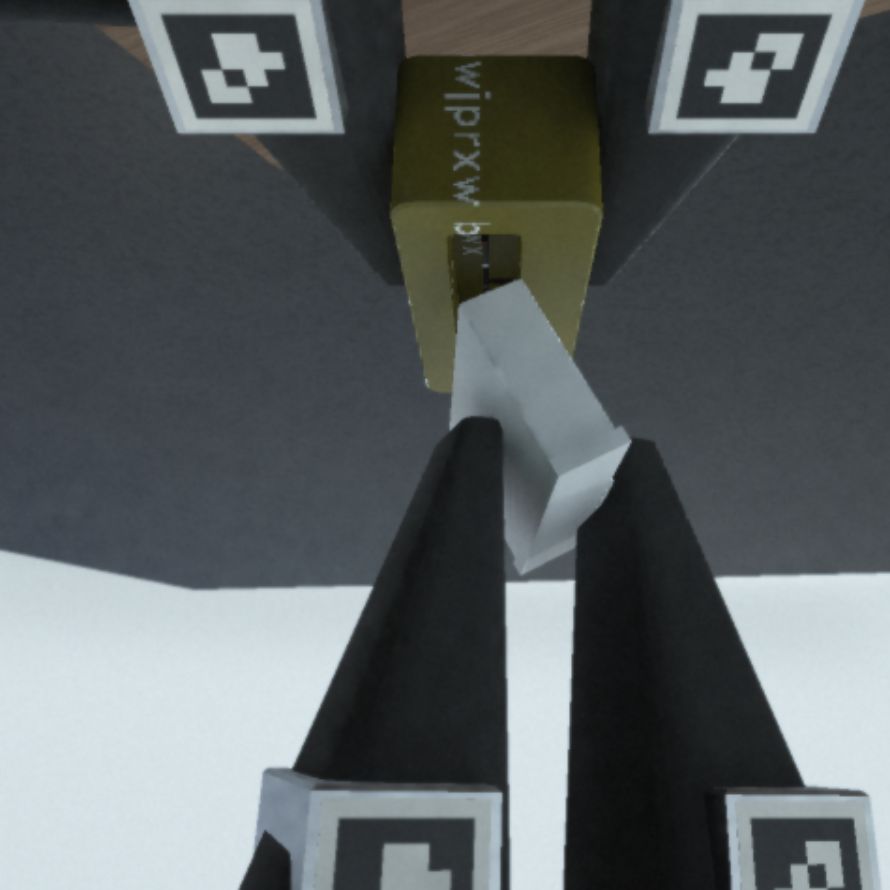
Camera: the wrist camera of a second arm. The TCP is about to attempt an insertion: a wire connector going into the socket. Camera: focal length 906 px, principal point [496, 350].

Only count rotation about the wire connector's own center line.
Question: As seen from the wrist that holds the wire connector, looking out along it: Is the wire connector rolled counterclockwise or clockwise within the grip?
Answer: counterclockwise
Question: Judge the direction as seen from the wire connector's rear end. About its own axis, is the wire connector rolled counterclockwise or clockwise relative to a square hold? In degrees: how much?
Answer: 17° counterclockwise
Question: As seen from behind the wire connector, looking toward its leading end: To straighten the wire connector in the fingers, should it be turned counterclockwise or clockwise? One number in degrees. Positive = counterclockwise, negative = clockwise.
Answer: -17
